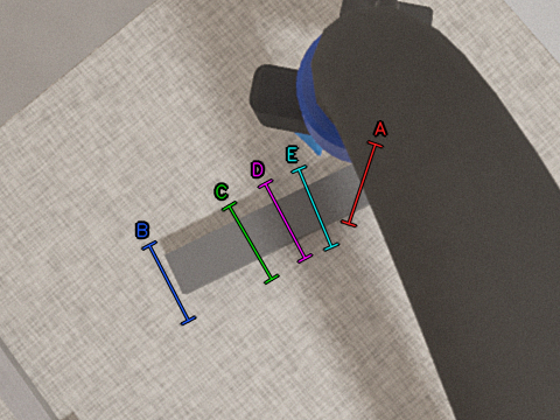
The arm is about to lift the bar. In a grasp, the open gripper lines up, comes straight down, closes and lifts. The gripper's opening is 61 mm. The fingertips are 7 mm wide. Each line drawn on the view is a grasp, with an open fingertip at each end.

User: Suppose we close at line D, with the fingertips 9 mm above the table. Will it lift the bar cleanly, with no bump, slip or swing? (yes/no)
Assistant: yes
